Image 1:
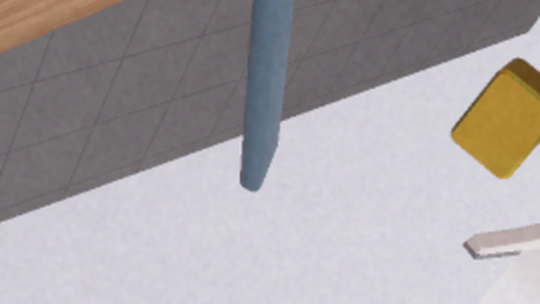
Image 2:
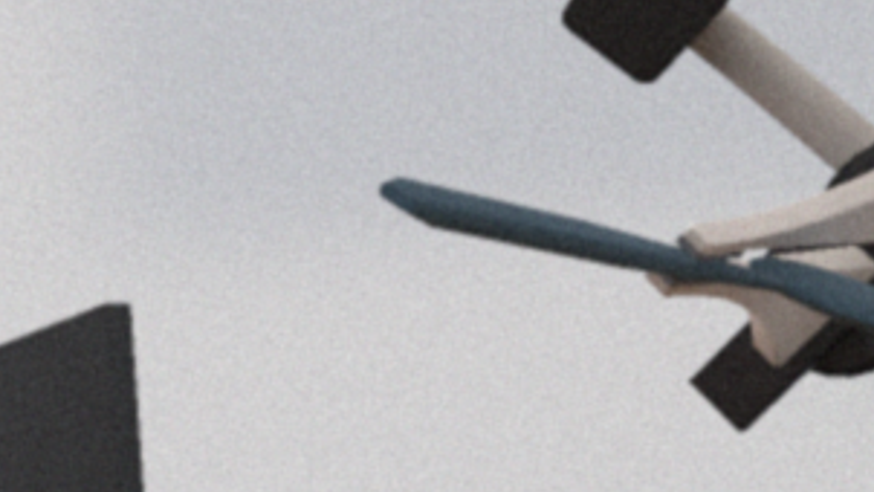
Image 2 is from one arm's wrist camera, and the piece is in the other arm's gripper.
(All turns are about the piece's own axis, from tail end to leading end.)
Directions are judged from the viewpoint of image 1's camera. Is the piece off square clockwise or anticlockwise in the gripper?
clockwise
